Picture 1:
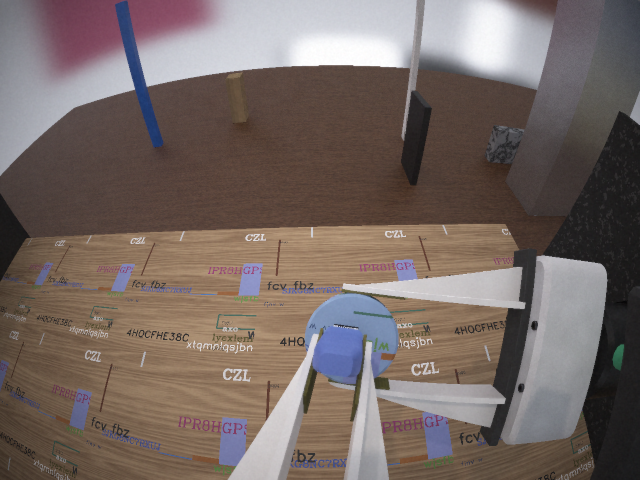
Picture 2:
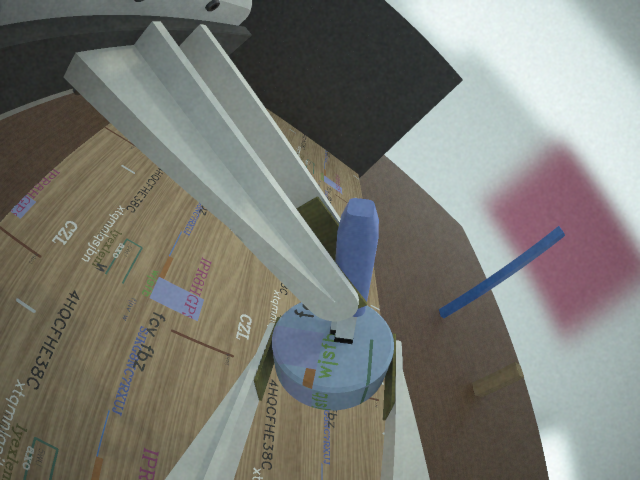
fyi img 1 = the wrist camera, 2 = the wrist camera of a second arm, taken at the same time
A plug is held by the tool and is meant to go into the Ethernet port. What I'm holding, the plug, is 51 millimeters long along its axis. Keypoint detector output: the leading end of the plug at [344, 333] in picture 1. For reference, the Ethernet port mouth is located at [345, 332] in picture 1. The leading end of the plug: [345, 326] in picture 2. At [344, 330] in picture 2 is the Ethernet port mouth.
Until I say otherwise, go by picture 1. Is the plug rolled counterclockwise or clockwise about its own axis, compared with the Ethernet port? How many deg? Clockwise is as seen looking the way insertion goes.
0°
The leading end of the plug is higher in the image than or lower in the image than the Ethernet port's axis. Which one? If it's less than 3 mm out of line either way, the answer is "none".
none
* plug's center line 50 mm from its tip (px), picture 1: [336, 363]
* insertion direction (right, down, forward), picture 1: [0.14, 0.10, 0.99]
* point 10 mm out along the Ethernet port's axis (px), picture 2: [347, 313]
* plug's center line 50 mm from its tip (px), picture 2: [360, 210]
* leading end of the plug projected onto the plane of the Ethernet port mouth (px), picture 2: [345, 330]
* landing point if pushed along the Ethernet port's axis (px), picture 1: [345, 332]
